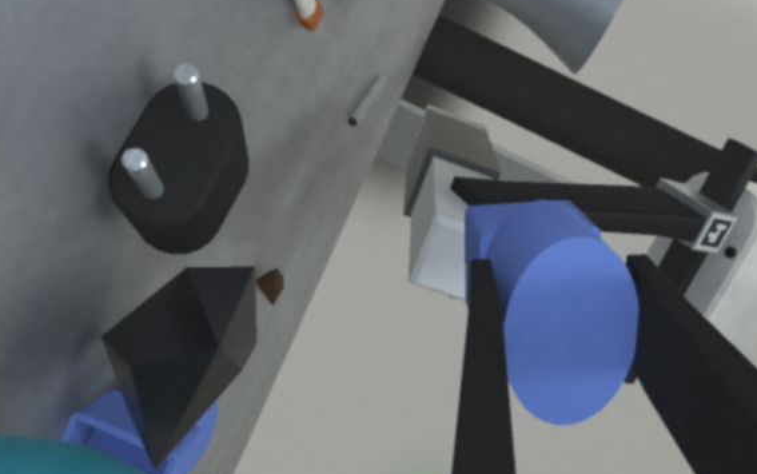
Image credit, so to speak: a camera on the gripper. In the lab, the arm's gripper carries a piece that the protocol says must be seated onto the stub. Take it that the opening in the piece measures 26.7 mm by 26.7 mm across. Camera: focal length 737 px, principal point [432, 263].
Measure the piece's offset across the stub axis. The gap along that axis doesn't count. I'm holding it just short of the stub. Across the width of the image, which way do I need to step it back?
To the left.

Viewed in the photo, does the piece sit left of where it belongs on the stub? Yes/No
No

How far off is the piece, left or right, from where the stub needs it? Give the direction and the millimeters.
17.6 mm right

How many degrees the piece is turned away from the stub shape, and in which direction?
22° counterclockwise

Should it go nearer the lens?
No

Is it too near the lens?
Yes

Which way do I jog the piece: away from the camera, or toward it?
away

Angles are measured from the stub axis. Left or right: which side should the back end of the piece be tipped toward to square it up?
Left
